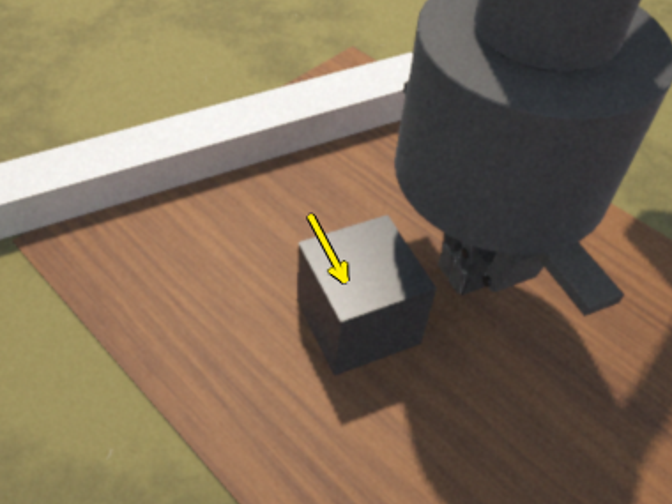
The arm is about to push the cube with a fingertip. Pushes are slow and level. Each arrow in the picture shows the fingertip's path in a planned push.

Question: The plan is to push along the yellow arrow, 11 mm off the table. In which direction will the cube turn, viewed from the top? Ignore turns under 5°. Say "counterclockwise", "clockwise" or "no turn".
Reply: no turn
